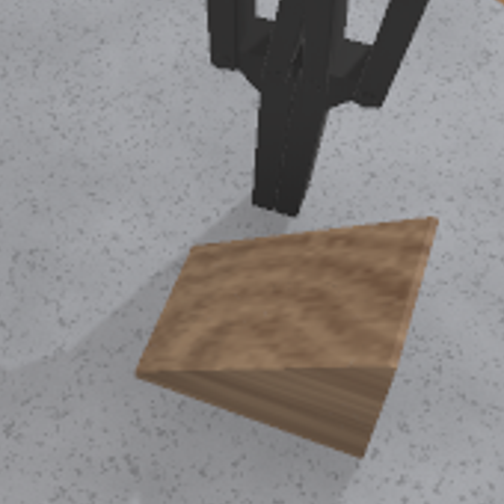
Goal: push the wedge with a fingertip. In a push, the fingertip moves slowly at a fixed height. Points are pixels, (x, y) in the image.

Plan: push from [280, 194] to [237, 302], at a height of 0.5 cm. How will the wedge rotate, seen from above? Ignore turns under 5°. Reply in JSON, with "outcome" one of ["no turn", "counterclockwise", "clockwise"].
{"outcome": "counterclockwise"}
